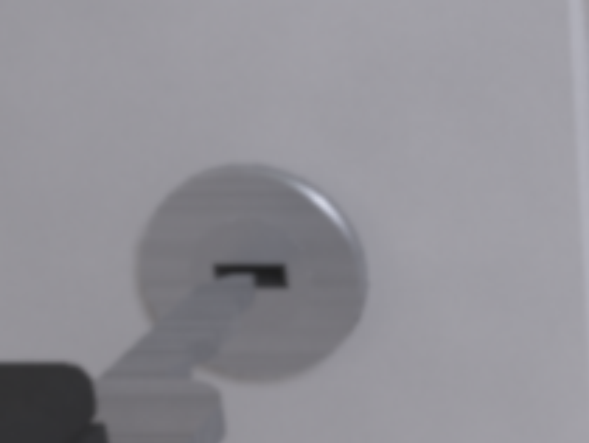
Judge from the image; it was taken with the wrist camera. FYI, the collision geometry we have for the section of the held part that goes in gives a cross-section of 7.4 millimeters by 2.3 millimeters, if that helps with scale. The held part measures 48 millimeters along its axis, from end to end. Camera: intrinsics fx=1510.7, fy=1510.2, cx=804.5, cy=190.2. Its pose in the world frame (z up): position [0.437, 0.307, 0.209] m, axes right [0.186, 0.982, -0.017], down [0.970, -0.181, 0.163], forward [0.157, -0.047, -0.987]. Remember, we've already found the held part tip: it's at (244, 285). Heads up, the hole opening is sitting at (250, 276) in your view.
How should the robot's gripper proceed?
It's lined up and straight, so slide it straight in.
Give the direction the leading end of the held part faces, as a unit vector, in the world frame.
[-0.15, 0.02, -0.99]
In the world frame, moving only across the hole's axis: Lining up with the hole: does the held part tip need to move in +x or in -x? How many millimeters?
-x, 0.3 mm
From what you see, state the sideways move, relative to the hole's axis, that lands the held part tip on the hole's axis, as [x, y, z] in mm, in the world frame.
[-0.3, 0.1, 0.0]
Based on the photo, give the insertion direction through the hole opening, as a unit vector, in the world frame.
[-0.14, 0.03, -0.99]
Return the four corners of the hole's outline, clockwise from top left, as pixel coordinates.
(212, 263), (285, 263), (289, 288), (215, 289)
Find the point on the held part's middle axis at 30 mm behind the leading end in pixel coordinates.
(122, 406)
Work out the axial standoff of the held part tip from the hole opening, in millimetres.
1.9 mm
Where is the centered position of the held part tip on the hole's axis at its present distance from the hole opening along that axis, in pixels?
(244, 282)
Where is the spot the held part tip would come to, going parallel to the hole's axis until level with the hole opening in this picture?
(250, 278)
